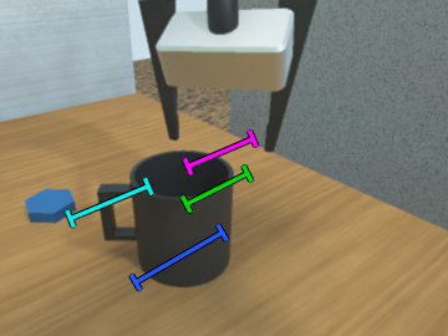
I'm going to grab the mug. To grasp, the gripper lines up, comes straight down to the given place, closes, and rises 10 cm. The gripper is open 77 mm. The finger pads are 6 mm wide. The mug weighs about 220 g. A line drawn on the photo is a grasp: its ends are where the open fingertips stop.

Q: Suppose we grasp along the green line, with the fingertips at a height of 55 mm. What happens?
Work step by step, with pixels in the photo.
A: Open fingertips: [186, 204] and [247, 173]
Way in: clear.
The fingers overlap it by 29 mm from their tips.
Width at the pads: 4 mm
Once gripped, the pads press on it head-on.
Weight: about 220 g
Center of mass: [176, 221], 44 mm horizontally from the middle of where it's gripped
The pads can hold that.
Answer: It's held firmly, and lifts cleanly.
